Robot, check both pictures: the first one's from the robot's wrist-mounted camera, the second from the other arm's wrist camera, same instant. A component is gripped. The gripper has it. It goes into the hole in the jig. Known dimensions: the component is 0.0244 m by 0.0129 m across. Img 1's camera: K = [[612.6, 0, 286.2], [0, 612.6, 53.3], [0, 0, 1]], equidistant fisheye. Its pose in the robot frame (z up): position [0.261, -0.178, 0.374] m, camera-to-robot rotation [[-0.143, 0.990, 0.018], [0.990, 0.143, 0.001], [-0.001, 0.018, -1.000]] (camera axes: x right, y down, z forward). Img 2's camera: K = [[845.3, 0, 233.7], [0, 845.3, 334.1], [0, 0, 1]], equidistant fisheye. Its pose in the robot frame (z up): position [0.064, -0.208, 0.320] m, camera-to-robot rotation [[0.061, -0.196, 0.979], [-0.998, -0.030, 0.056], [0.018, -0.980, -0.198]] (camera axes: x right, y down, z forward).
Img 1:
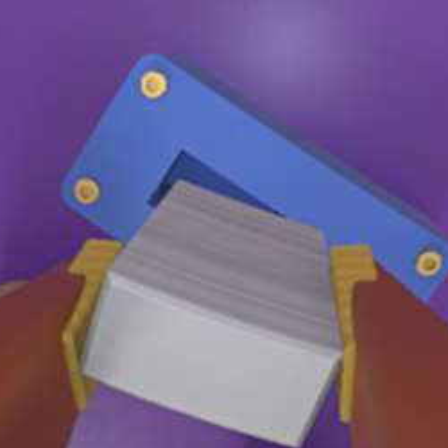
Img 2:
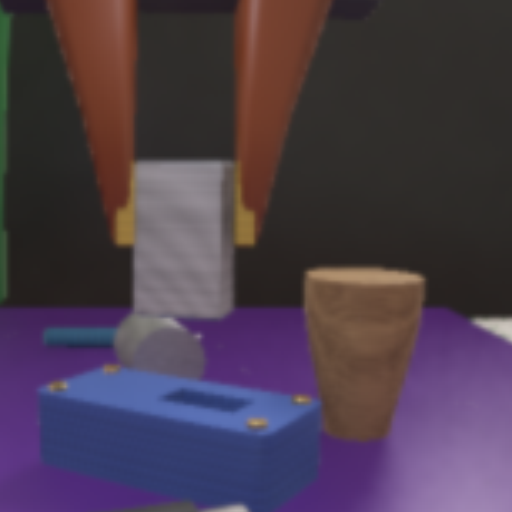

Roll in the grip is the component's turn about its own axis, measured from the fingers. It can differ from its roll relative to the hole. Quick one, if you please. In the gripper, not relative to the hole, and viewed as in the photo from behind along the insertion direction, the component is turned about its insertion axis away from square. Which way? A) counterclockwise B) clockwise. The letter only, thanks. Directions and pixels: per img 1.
B
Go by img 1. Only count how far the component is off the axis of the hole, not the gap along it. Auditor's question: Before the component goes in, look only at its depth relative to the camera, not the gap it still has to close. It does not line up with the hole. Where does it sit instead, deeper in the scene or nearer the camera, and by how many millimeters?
Nearer the camera, 4.3 mm
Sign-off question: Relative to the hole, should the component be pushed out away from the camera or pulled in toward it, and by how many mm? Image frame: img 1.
Out away from the camera, 4.3 mm
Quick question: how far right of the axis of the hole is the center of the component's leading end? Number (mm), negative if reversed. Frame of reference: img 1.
5.5
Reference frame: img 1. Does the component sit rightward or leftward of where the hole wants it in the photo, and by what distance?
Rightward, 5.5 mm
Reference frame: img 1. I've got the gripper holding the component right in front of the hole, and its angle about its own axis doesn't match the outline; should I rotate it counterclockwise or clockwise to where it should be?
Rotate it 14° clockwise.
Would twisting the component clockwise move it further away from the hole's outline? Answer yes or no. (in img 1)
No
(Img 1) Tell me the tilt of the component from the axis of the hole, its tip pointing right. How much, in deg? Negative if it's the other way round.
0
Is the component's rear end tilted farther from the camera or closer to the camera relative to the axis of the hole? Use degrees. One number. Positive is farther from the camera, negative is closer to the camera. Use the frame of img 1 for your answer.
0
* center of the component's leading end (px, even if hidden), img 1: (238, 239)
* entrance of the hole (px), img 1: (215, 210)
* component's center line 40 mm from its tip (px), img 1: (208, 360)
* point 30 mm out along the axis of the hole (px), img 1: (194, 261)
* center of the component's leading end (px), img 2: (183, 314)
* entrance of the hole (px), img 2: (205, 400)
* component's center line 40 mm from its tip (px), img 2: (185, 170)
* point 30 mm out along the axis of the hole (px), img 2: (207, 296)
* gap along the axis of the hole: 25.3 mm
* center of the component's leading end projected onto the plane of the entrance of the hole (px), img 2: (183, 402)
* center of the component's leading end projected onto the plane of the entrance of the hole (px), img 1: (247, 200)
